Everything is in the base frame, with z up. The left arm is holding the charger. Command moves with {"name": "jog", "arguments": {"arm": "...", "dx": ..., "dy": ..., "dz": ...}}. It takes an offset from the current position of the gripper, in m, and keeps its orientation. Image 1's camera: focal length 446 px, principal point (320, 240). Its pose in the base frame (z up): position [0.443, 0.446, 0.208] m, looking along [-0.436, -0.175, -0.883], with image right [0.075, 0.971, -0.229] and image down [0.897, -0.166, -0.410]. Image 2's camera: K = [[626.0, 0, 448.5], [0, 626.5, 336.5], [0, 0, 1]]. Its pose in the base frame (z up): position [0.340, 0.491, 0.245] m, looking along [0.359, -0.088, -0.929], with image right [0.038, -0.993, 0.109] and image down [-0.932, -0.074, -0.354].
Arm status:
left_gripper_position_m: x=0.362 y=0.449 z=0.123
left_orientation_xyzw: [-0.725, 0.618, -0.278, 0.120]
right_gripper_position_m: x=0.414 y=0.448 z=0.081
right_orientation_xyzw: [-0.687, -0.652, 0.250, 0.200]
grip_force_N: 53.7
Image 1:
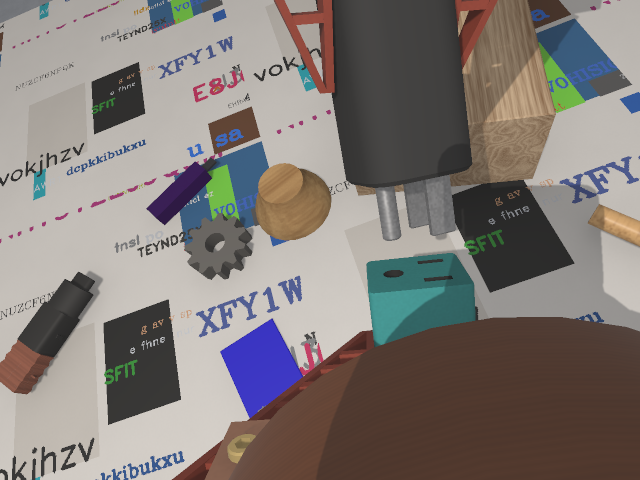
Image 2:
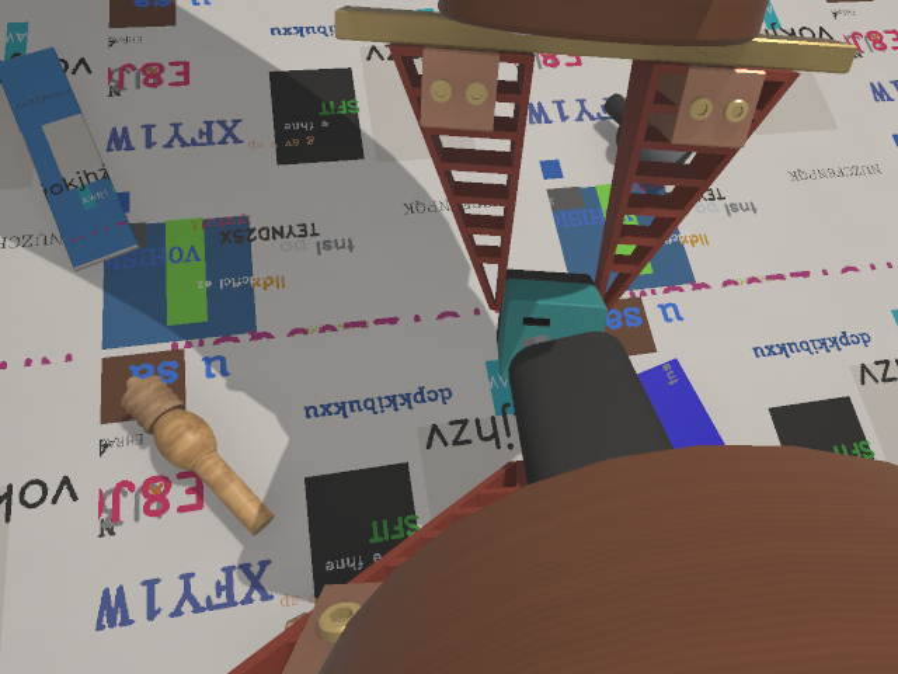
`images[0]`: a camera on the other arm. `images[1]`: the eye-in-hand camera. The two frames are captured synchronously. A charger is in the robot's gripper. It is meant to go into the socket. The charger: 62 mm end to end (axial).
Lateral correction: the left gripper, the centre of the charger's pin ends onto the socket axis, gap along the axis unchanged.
{"name": "jog", "arguments": {"arm": "left", "dx": -0.002, "dy": 0.000, "dz": -0.002}}
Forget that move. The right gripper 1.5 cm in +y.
{"name": "jog", "arguments": {"arm": "right", "dx": 0.000, "dy": 0.015, "dz": 0.000}}
